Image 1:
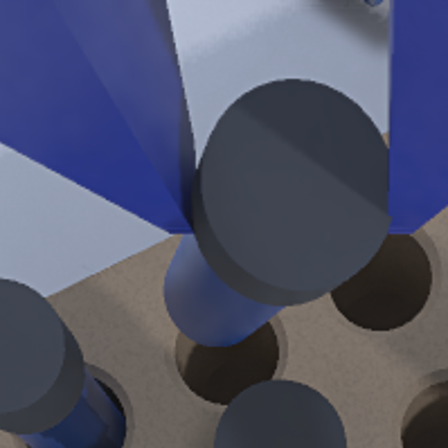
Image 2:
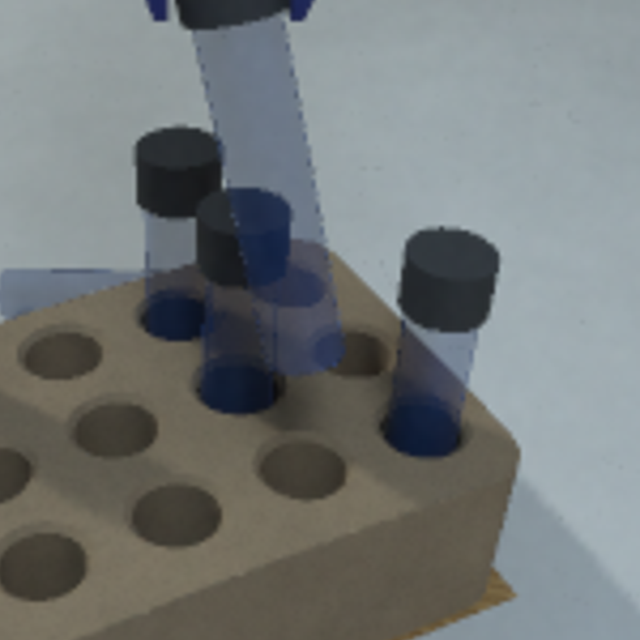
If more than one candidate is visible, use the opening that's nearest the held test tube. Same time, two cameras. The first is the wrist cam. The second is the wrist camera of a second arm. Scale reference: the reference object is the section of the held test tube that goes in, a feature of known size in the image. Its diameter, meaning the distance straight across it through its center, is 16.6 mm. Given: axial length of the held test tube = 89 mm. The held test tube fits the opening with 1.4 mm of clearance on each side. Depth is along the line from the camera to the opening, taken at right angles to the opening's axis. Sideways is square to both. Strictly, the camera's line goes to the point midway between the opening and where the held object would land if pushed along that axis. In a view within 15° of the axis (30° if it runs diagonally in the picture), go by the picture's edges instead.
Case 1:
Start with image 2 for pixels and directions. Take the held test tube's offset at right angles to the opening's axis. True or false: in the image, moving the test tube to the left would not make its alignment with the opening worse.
False
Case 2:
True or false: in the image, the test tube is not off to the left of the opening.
False
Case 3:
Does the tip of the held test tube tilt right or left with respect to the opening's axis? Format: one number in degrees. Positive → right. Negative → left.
14
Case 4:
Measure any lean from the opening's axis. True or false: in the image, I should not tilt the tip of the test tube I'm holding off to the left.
False
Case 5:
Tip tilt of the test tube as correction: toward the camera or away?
As correction, the tip should be tilted 10° away from the camera.
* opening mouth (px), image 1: (225, 349)
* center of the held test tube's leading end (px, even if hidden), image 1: (214, 294)
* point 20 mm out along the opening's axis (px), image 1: (212, 315)
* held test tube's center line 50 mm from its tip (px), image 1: (252, 246)
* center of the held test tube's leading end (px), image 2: (306, 358)
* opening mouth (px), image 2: (304, 464)
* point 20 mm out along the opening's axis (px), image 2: (310, 397)
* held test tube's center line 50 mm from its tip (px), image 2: (261, 137)
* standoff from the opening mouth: 31.0 mm
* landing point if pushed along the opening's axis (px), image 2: (297, 464)
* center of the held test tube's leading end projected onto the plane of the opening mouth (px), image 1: (234, 349)
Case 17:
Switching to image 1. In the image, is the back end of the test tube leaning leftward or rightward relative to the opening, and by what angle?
Rightward, 7°
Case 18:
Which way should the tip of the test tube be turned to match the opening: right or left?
Right
